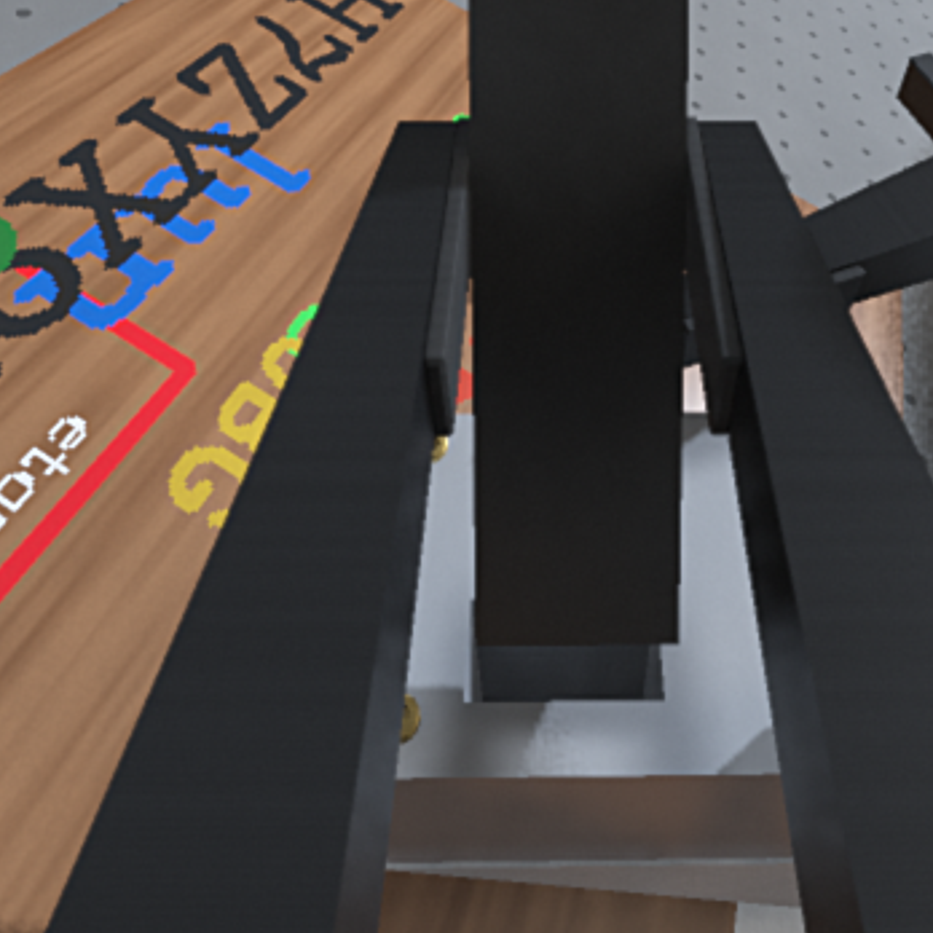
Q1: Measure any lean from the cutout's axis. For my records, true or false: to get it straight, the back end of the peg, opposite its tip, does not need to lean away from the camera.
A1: True

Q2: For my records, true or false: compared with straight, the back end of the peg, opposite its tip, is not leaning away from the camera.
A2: False

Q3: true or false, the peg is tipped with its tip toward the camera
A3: true

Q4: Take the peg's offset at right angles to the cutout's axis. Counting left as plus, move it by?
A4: 2 mm

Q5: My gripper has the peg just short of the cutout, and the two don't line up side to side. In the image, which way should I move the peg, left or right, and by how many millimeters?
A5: Left, 2 mm
